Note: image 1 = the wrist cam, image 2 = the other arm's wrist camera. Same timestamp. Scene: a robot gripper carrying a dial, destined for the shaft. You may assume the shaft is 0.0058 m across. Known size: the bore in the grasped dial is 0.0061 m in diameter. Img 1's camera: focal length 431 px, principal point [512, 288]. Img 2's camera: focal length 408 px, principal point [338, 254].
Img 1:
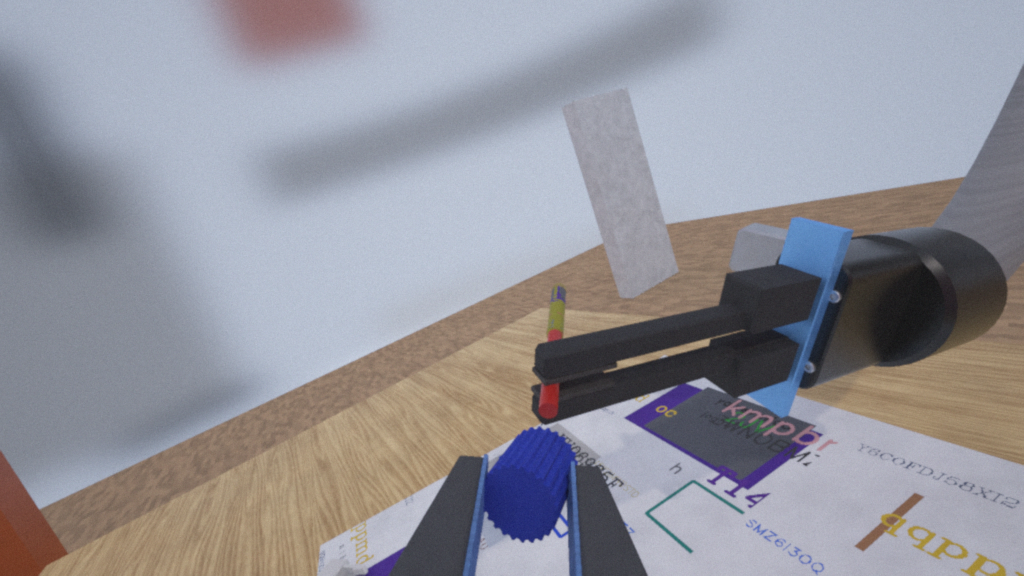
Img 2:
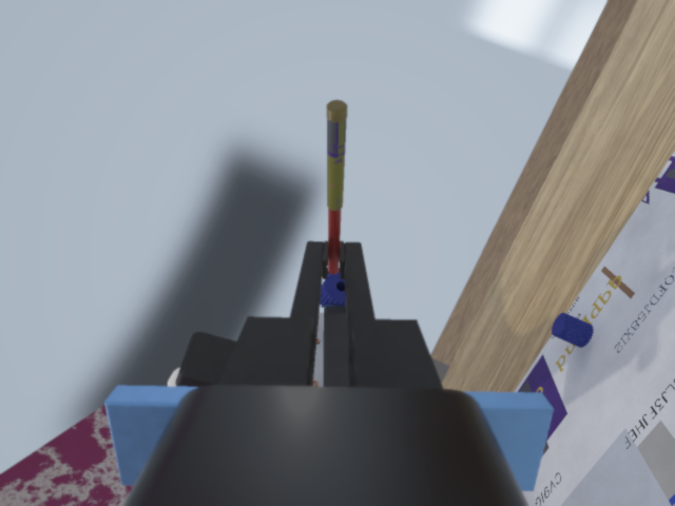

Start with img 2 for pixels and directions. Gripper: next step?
Swing the dial's tail end 13.3° right and 14.3° toward the camera, pivoting on its leading end. Shift the dial 5 mm left. Then push it straight on.
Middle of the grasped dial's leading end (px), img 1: [543, 459]
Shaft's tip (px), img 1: [548, 410]
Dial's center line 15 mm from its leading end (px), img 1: [525, 490]
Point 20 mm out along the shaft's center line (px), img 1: [543, 460]
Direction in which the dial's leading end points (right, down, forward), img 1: [0.36, -0.14, 0.92]
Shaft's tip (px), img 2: [333, 269]
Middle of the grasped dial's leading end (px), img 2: [341, 286]
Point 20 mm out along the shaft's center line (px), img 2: [333, 290]
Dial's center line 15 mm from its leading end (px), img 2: [335, 294]
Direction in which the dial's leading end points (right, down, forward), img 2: [0.24, -0.39, -0.89]
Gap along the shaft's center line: 15 mm
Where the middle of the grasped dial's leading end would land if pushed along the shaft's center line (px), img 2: [342, 270]
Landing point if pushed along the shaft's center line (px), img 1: [547, 422]

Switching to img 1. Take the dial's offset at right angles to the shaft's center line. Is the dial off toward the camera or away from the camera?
away from the camera

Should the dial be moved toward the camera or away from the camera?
toward the camera
